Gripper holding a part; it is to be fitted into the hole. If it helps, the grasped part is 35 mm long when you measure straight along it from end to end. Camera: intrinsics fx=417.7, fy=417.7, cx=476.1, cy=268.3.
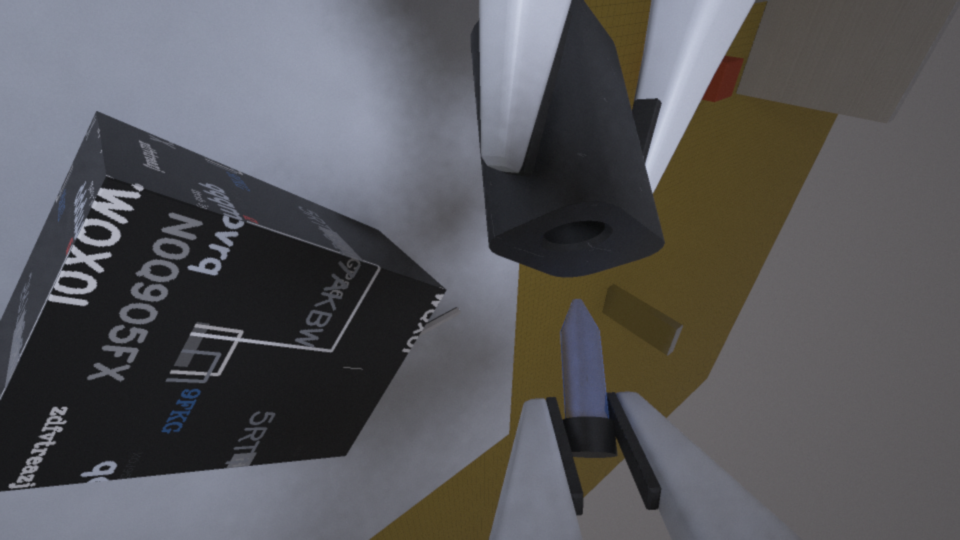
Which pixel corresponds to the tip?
(577, 300)
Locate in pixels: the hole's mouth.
(575, 237)
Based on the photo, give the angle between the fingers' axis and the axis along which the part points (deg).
37°
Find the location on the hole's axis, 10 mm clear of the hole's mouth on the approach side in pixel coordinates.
(584, 294)
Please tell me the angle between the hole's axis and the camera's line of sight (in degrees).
67°
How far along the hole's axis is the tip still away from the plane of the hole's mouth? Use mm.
1.2 mm
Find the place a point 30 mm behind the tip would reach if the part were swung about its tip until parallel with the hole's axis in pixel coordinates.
(598, 429)
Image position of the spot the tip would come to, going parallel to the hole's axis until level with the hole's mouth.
(576, 296)
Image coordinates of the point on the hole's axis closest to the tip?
(576, 243)
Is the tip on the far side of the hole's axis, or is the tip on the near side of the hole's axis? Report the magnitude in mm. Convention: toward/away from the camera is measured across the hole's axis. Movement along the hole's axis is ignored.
Far side, 37.3 mm
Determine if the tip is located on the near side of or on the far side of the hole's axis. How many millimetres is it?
Far side, 37.3 mm
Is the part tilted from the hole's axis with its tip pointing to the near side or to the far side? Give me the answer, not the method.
Far side
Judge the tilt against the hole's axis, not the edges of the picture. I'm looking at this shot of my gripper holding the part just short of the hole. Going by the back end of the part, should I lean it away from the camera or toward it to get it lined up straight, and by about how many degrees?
Away from the camera, 11°
